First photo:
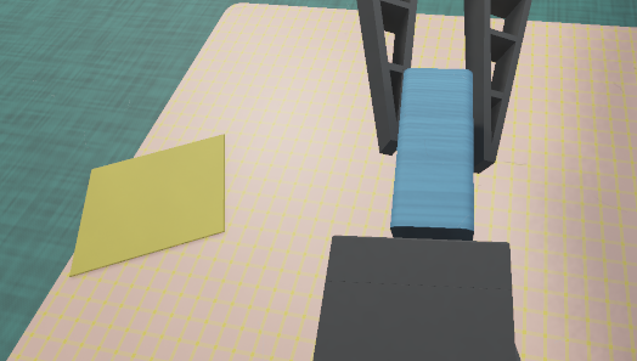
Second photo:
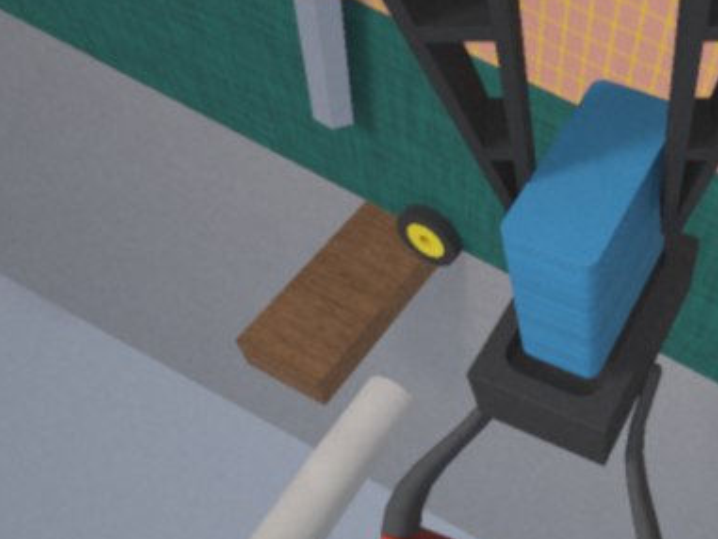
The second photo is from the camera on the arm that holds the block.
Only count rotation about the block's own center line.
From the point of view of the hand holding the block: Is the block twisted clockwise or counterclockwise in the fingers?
clockwise
